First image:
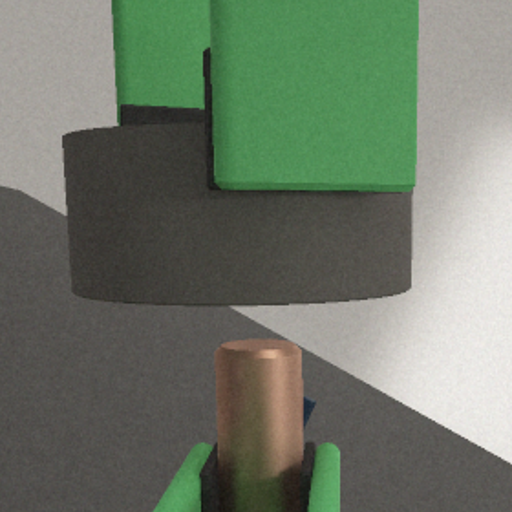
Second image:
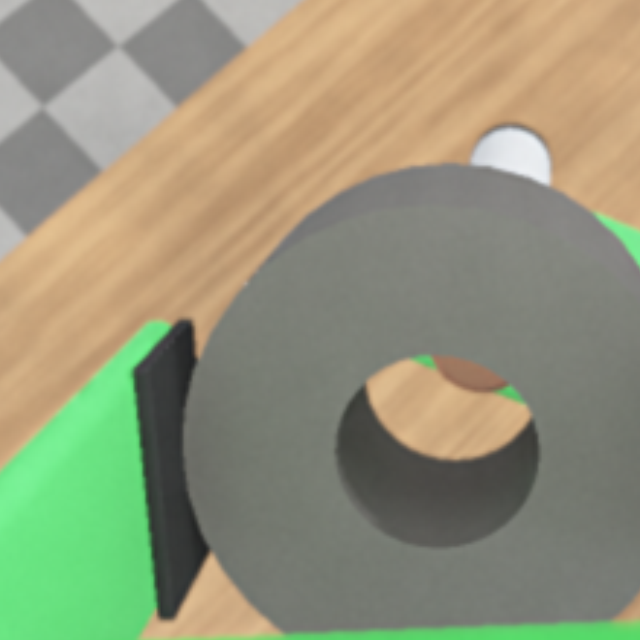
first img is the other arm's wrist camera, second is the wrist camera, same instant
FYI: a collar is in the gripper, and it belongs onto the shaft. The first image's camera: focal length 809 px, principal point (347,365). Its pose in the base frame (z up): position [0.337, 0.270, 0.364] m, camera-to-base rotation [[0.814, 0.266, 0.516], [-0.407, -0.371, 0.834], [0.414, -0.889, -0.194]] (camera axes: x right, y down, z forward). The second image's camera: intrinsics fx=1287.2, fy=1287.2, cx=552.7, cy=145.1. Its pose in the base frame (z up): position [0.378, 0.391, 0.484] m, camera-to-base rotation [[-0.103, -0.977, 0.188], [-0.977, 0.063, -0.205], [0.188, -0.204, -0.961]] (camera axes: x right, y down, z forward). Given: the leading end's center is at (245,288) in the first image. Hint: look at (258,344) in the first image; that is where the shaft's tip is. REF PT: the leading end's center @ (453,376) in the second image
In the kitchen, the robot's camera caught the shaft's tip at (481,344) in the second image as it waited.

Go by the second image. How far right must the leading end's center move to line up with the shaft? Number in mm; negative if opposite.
2
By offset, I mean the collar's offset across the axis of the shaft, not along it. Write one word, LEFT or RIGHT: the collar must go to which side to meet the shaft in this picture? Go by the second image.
RIGHT
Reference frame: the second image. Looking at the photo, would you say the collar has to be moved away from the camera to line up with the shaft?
No
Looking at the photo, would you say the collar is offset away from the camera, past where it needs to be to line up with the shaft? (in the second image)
Yes
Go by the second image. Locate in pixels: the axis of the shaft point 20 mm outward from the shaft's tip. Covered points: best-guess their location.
(470,413)
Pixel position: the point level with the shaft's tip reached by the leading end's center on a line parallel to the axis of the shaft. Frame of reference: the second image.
(458,352)
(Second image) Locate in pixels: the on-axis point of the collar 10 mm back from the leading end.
(446,412)
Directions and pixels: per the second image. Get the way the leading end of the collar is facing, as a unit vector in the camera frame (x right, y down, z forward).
[0.00, -0.18, 0.98]
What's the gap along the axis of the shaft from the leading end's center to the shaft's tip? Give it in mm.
8 mm
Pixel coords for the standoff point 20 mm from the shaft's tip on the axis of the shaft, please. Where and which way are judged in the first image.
(255,198)
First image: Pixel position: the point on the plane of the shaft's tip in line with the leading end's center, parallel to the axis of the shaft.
(247,342)
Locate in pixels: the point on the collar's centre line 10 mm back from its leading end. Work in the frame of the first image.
(244,215)
